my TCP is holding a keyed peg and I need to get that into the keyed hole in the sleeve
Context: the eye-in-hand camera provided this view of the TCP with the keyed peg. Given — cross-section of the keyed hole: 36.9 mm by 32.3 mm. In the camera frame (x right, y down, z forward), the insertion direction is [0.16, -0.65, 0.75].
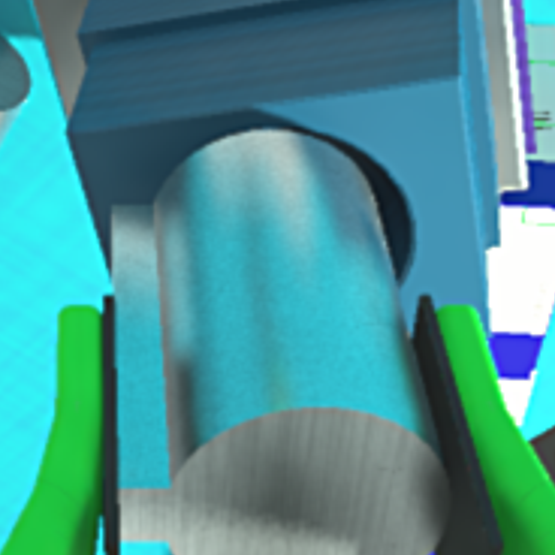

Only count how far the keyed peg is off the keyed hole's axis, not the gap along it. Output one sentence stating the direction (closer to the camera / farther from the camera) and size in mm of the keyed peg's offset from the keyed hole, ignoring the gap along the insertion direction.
The keyed peg is 4 mm closer to the camera.
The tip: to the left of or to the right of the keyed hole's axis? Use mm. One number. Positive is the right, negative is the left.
-3
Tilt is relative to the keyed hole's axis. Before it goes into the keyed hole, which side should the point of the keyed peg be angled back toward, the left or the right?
It should be angled back toward the right.
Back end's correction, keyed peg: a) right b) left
b
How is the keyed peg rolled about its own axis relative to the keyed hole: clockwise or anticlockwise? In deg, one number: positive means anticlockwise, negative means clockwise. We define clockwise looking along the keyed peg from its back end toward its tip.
-15
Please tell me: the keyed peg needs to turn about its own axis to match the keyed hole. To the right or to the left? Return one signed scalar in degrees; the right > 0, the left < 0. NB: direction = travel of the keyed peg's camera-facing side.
-15
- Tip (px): [261, 229]
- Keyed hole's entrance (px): [283, 239]
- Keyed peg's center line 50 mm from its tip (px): [305, 510]
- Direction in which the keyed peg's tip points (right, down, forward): [0.00, -0.64, 0.77]
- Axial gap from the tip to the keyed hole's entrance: 4 mm
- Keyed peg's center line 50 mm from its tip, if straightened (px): [222, 513]
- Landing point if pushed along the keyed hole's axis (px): [264, 212]
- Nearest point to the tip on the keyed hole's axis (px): [281, 257]
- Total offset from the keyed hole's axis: 5 mm
